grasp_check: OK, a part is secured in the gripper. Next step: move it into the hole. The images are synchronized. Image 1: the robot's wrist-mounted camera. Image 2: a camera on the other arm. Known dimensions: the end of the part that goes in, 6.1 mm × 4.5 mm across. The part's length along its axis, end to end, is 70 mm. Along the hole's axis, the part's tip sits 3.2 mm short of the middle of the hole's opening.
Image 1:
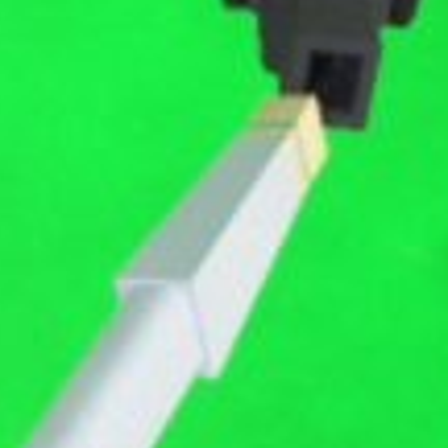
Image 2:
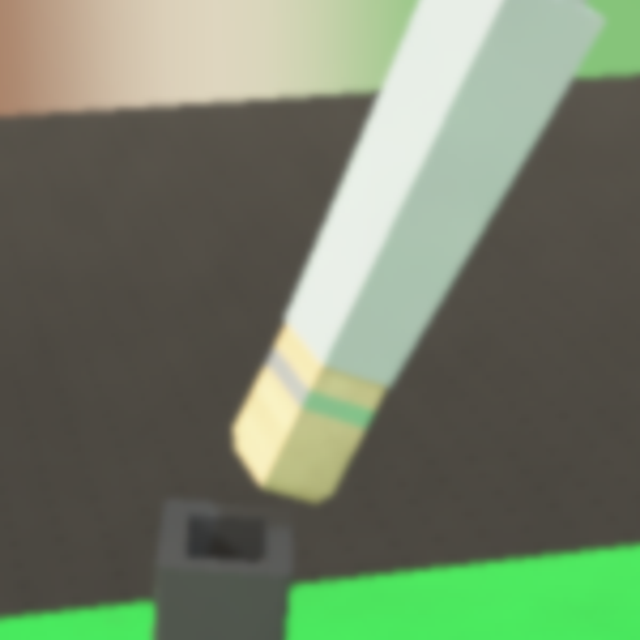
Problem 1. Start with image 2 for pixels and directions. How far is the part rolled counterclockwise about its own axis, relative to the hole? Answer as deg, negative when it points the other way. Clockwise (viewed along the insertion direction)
+21
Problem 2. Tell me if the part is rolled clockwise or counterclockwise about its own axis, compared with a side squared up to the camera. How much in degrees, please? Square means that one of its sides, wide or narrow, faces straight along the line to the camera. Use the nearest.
counterclockwise, 30°
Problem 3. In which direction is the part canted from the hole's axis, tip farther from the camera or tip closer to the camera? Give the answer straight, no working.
closer
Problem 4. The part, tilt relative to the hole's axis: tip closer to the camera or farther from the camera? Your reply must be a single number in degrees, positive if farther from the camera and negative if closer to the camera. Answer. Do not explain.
-4
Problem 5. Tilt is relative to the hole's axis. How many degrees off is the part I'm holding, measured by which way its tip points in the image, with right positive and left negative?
-21°
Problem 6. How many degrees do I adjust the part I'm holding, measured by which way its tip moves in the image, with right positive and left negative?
21°
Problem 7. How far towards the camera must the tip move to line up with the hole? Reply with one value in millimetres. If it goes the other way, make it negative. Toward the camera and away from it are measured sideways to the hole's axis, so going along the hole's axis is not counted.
+2.5
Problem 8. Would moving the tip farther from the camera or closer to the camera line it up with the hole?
closer
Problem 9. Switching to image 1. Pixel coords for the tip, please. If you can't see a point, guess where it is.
[299, 121]
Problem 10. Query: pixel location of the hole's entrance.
[331, 83]
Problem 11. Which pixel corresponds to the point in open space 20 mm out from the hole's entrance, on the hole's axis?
[347, 203]
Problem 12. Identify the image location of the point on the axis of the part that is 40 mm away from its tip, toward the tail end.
[130, 382]
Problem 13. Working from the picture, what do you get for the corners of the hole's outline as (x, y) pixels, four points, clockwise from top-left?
[311, 50], [363, 56], [351, 115], [300, 110]
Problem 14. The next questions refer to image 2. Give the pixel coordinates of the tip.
[275, 474]
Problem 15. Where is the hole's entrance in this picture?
[226, 536]
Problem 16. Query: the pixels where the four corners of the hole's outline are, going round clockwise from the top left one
[189, 511], [266, 517], [265, 562], [184, 556]
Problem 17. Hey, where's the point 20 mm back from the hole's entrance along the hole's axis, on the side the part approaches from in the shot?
[250, 216]
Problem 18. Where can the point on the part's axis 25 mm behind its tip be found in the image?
[461, 103]
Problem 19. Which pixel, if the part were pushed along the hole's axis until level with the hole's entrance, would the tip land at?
[271, 522]
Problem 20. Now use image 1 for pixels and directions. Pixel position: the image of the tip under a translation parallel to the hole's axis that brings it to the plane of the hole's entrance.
[297, 103]
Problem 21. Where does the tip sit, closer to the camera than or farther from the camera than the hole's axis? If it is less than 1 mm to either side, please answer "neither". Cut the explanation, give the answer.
farther
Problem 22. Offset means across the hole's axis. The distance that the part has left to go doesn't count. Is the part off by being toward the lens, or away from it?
Away from the lens, 1.7 mm.
